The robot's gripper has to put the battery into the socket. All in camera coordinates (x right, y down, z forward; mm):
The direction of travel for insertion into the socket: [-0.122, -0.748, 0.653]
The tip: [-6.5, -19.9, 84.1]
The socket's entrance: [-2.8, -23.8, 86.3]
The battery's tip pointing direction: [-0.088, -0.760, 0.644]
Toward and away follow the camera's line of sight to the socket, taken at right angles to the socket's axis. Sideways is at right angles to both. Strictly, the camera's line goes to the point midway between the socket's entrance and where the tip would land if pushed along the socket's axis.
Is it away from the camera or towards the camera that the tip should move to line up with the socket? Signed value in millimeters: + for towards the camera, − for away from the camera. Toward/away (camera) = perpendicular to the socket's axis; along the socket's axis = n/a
1

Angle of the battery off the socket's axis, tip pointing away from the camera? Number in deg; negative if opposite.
-1

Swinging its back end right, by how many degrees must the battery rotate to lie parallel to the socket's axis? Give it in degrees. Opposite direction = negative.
2

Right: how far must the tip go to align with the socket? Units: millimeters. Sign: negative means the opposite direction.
4
